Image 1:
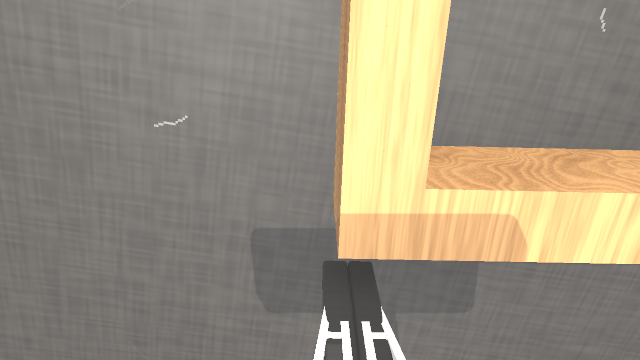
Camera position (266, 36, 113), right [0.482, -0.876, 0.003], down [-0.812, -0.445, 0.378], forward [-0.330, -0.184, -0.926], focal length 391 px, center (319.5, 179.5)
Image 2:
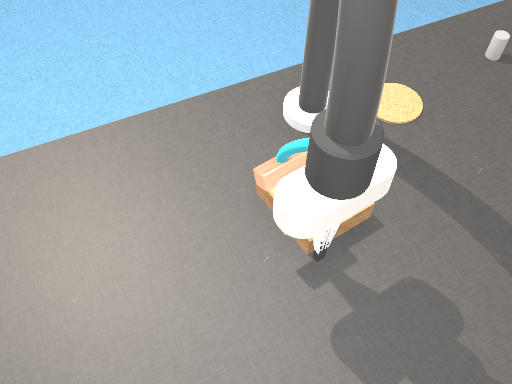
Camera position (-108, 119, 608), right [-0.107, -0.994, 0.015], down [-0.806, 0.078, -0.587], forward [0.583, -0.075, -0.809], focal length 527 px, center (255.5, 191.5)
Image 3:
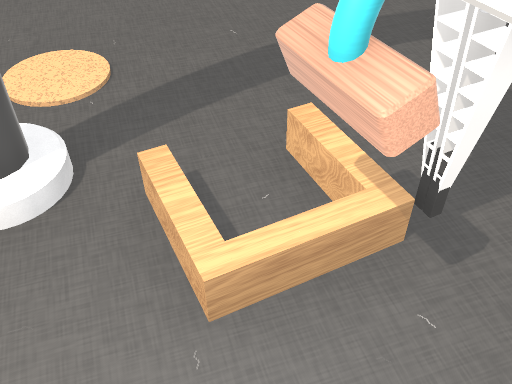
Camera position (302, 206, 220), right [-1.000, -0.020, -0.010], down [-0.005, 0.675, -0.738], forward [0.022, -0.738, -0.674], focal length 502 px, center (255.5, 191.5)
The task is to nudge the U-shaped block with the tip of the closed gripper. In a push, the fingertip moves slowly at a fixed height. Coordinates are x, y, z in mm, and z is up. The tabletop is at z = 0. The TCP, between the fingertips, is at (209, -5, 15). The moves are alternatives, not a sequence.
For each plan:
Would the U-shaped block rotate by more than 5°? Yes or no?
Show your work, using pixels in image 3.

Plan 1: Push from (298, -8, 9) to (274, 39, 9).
Center of mass: (278, 209)
Path: (274, 211) to (320, 274)
Looking along the push, its line passes 1 mm left of the center of mass.
That leaves almost no lever to turn it.
Answer: No

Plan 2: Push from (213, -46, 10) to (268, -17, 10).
Center of mass: (278, 209)
Path: (405, 170) to (322, 200)
Looking along the push, its line passes 1 mm right of the center of mass.
That leaves almost no lever to turn it.
Answer: No

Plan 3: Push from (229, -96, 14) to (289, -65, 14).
Center of mass: (278, 209)
Path: (370, 121) to (286, 147)
Looking along the push, its line passes 53 mm right of the center of mass.
Pushing on the right turns it counterclockwise.
Answer: Yes

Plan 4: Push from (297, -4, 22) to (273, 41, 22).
Center of mass: (278, 209)
Path: (276, 200) to (323, 261)
The line of the push goes through the center of mass.
That leaves almost no lever to turn it.
Answer: No

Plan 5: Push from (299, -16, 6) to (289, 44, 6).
Center of mass: (278, 209)
Path: (271, 206) to (292, 285)
Looking along the push, its line passes 1 mm right of the center of mass.
That leaves almost no lever to turn it.
Answer: No

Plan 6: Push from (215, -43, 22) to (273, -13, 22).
Center of mass: (278, 209)
Path: (405, 158) to (316, 190)
Looking along the push, its line passes 1 mm left of the center of mass.
That leaves almost no lever to turn it.
Answer: No
